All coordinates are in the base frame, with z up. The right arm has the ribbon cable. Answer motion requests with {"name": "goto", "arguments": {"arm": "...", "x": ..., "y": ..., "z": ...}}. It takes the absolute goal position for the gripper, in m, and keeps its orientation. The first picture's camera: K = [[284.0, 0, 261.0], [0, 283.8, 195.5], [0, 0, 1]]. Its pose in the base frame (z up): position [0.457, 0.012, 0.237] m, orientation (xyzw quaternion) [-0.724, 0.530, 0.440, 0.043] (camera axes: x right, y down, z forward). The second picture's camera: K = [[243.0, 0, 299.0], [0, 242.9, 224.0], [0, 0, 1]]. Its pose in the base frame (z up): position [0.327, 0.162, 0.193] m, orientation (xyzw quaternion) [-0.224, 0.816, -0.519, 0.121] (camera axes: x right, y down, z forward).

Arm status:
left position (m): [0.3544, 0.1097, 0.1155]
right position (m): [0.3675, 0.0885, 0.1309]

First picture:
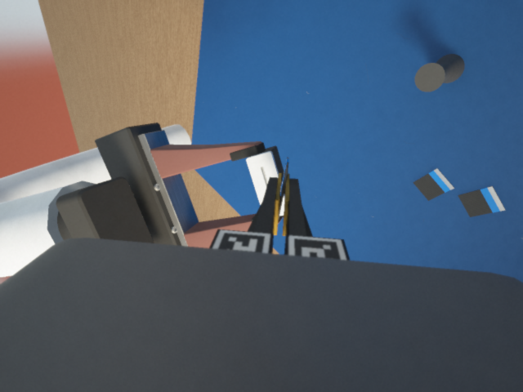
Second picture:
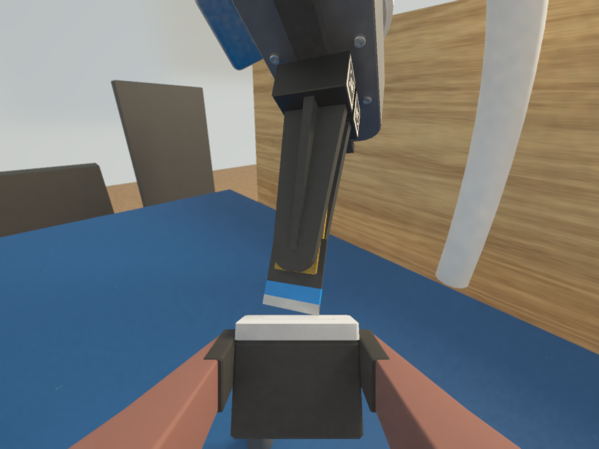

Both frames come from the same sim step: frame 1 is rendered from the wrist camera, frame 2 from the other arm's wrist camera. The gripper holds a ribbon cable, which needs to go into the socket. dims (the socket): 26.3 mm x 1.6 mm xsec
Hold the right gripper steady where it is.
{"name": "goto", "arguments": {"arm": "right", "x": 0.3675, "y": 0.0885, "z": 0.1309}}
